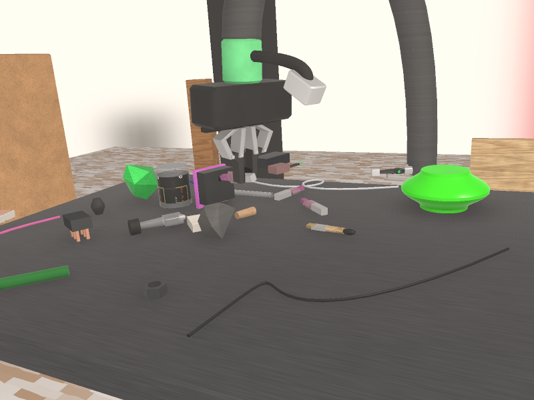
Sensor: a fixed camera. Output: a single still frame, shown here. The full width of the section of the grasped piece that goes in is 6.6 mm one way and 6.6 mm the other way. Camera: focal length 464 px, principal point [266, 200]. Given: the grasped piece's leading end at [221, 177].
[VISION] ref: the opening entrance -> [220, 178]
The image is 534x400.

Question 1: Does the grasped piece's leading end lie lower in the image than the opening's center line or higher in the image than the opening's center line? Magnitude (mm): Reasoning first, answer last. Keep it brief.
Leading end at [221, 177], opening at [220, 178]
Gap along the axis ≈ 4.1 mm
Pushed straight in, it lands at [220, 176]
Its miss has a component of 1.9 px toward the top of the picture
Scale that way ≈ 0.68 px/mm
Offset = 1.9 / 0.68 = 2.8 mm
Answer: Higher, 2.8 mm

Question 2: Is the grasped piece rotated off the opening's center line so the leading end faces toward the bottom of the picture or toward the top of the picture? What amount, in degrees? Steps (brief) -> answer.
Leading end at [221, 177]
50 mm back along its center line: [245, 177]
If it were straight, that would be at [244, 181]
The difference has a component of 4.1 px toward the top of the picture
At about 0.72 px/mm, that's 4.1 / 0.72 = 5.7 mm
Its back end leans asin(5.7 / 50) = 7° that way, so its leading end points toward the bottom of the picture
Answer: Down, 7°

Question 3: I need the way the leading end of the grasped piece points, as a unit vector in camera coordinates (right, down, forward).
[-0.73, -0.05, 0.68]

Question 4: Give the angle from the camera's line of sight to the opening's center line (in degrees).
40°

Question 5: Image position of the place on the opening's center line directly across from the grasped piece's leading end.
[221, 179]
